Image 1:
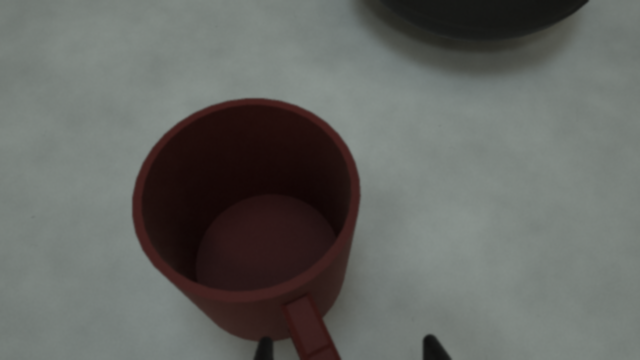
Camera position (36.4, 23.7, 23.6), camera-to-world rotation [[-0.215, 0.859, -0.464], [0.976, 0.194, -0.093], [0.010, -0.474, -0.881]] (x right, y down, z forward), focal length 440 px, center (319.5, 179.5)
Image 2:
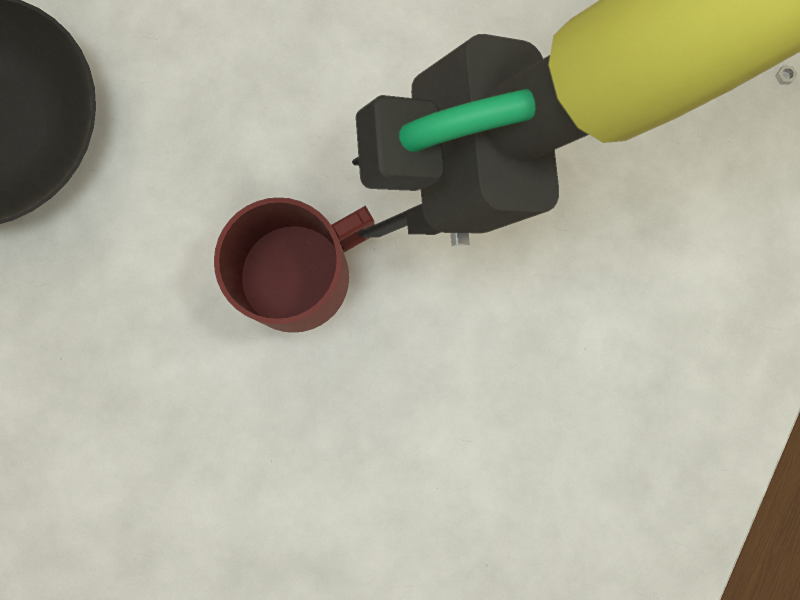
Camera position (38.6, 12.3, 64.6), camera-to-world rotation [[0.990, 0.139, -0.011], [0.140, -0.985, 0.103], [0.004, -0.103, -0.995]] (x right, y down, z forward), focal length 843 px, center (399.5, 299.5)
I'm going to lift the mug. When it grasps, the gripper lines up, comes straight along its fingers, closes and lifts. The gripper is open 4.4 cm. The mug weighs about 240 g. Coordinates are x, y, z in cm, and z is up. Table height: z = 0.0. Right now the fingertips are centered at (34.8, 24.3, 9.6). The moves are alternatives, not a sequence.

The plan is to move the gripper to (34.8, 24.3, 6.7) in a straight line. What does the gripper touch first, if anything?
Nothing

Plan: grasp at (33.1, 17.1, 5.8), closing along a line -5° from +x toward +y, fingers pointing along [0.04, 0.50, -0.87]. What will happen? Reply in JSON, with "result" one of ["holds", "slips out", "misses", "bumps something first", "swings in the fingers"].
{"result": "bumps something first"}

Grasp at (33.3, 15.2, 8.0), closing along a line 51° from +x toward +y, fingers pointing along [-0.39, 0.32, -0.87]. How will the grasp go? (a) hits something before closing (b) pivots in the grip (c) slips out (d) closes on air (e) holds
d

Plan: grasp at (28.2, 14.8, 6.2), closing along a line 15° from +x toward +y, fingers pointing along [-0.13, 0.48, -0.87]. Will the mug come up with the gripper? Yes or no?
No

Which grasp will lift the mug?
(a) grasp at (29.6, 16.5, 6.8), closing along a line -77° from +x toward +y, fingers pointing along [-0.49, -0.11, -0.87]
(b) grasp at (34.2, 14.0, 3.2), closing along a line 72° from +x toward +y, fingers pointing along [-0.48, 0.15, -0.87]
(a)
